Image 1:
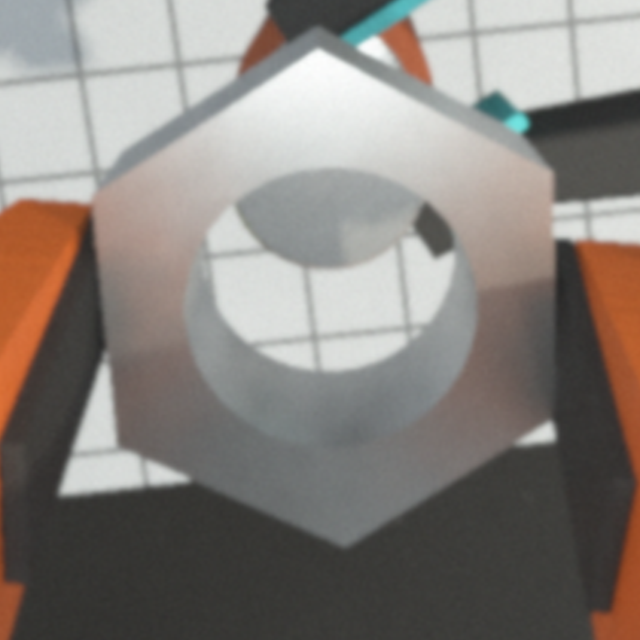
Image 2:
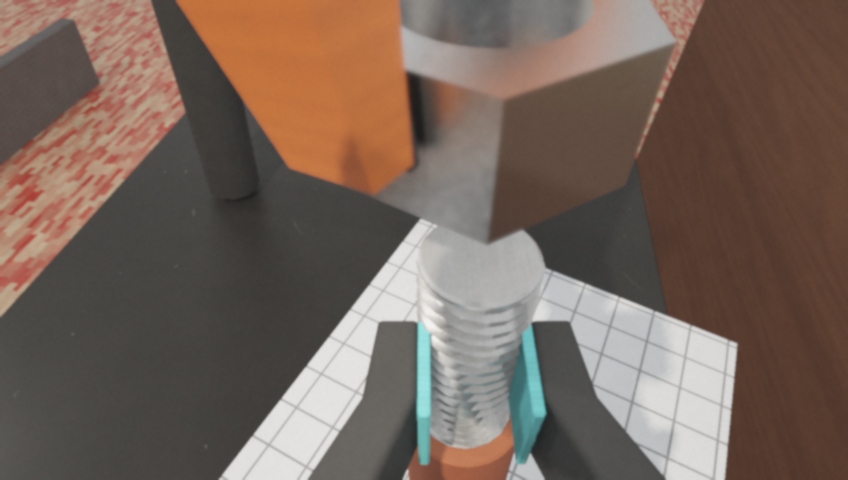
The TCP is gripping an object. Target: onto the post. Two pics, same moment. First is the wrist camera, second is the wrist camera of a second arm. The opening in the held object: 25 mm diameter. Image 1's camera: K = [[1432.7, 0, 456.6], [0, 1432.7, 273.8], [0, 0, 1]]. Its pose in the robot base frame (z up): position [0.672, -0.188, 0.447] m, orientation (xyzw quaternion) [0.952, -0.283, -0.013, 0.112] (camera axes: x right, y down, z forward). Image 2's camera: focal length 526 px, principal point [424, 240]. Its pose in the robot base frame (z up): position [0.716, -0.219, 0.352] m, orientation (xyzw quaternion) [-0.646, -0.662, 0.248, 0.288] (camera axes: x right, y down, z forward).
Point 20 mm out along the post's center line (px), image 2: [490, 168]
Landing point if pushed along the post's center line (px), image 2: [467, 252]
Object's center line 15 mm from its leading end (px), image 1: [331, 293]
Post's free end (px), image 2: [480, 255]
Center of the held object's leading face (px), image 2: [477, 137]
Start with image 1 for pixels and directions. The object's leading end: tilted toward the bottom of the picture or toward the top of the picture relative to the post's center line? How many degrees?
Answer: 0°
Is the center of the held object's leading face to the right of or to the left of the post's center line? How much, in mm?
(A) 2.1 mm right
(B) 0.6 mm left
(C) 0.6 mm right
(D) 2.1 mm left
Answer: C
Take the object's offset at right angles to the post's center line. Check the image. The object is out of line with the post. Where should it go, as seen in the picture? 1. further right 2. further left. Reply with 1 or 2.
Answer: 2
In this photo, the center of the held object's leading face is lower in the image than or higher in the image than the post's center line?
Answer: Lower
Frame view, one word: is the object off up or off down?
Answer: down
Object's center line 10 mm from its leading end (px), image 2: [482, 76]
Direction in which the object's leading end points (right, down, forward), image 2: [0.01, 0.68, 0.73]
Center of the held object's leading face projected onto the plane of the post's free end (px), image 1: [333, 195]
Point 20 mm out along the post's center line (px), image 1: [323, 216]
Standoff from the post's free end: 25.2 mm
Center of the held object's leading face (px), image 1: [329, 251]
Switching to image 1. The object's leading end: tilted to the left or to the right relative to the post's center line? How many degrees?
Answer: 2° left
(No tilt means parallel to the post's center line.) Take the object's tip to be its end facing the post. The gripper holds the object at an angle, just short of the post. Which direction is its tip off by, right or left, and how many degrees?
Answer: Left, 2 degrees
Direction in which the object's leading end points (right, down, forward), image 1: [-0.10, -0.26, 0.96]
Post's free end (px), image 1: [327, 176]
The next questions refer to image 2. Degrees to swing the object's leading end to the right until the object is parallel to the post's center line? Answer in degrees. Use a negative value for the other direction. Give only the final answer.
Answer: 0
